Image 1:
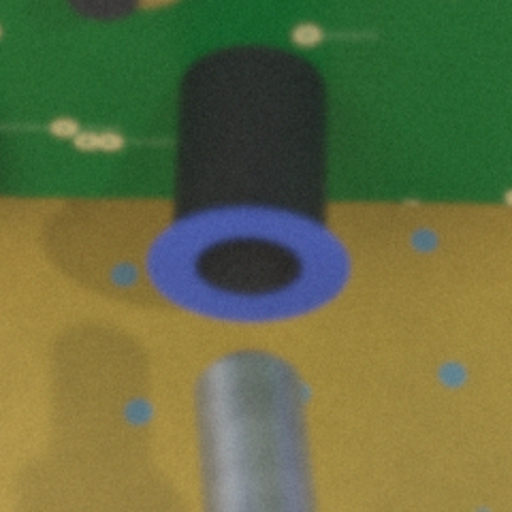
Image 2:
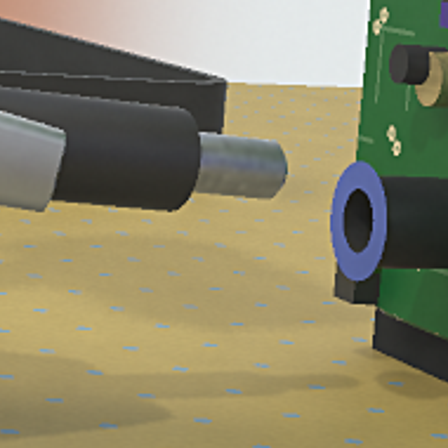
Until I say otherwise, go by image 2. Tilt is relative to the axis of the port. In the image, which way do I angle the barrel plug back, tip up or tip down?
Tip up

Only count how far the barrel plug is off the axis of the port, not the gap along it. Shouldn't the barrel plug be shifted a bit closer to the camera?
No

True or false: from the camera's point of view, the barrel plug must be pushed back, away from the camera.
True

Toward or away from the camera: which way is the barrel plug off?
Toward the camera

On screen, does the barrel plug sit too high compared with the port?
Yes

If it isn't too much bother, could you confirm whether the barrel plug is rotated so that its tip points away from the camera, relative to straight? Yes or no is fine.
Yes
